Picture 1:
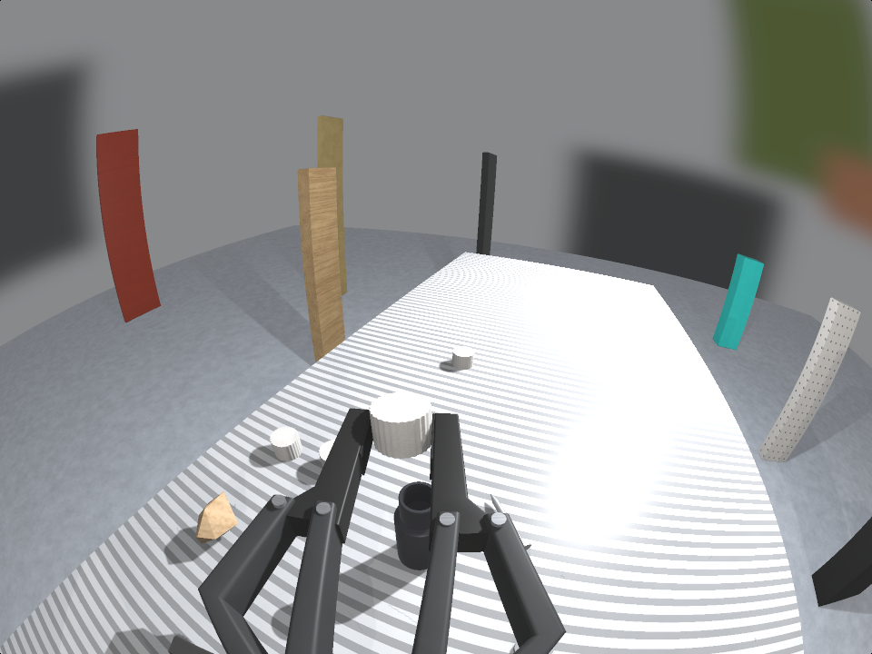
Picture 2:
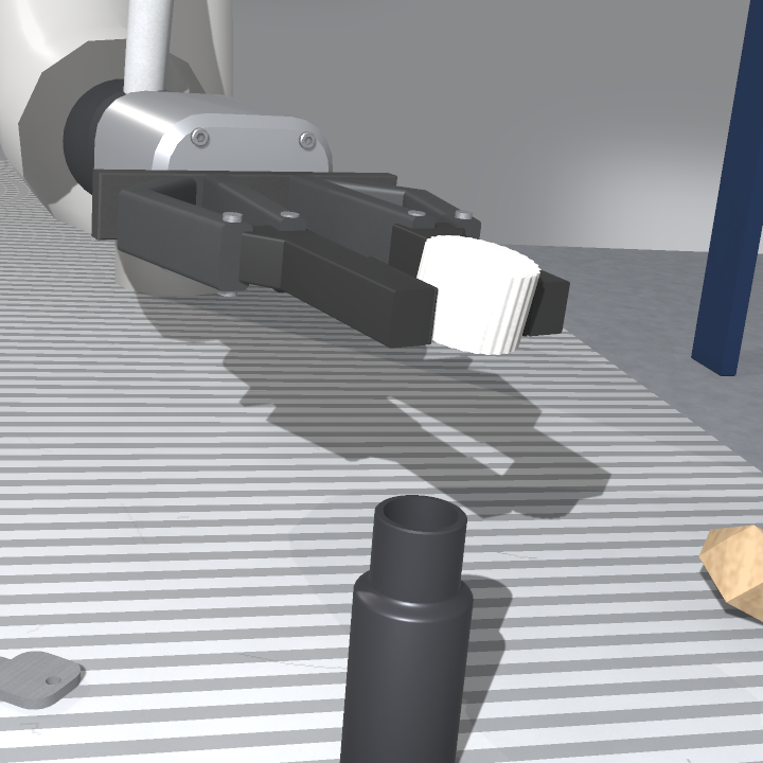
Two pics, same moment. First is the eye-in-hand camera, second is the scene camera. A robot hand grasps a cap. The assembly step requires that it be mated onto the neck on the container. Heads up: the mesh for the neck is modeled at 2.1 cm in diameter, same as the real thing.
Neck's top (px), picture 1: (419, 496)
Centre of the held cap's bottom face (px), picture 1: (403, 440)
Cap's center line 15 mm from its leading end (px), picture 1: (400, 410)
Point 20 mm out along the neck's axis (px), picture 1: (419, 472)
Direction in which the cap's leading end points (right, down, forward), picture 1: [0.03, 0.96, 0.29]
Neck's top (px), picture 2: (421, 512)
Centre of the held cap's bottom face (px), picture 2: (462, 330)
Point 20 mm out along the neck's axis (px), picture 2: (429, 429)
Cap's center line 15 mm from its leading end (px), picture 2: (480, 266)
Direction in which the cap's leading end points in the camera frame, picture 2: [-0.22, 0.90, 0.39]
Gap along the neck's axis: 41.9 mm
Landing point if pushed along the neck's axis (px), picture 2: (444, 507)
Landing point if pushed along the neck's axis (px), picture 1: (405, 496)
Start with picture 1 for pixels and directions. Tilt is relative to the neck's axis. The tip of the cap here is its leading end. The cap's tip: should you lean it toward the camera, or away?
away
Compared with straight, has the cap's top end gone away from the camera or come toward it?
Away
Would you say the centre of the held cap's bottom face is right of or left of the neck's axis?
Left
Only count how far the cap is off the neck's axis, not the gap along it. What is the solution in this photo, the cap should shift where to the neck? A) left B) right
B
